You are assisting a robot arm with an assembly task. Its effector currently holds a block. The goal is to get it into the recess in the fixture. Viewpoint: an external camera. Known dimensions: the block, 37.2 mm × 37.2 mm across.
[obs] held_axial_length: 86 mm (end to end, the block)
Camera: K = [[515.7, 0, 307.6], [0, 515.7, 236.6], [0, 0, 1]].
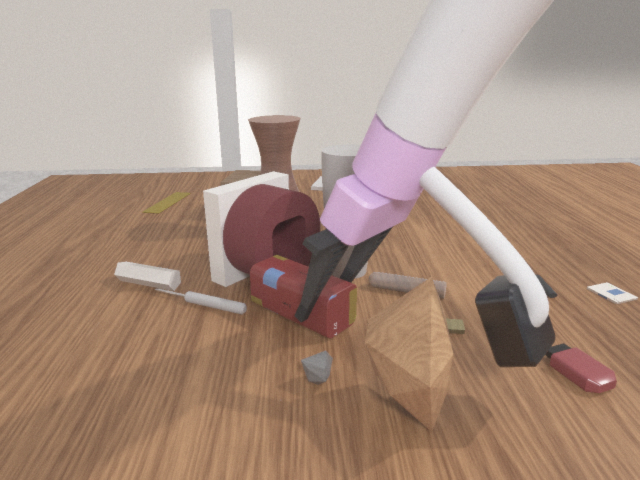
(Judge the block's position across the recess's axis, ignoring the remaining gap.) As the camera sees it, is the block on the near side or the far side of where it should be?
the near side
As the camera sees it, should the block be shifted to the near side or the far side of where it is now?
the far side
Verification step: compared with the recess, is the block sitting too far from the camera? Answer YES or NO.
NO
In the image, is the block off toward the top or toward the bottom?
Bottom
